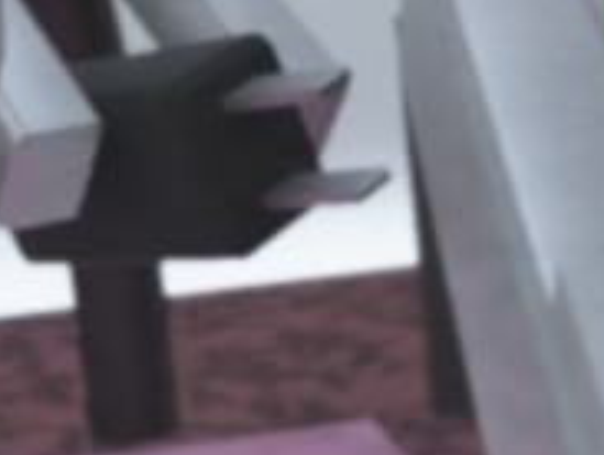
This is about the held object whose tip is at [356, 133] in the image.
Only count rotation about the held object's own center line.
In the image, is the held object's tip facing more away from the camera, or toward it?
Toward

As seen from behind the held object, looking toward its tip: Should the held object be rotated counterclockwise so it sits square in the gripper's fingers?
Yes

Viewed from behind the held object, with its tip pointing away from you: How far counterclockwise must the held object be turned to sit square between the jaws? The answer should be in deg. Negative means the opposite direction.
17
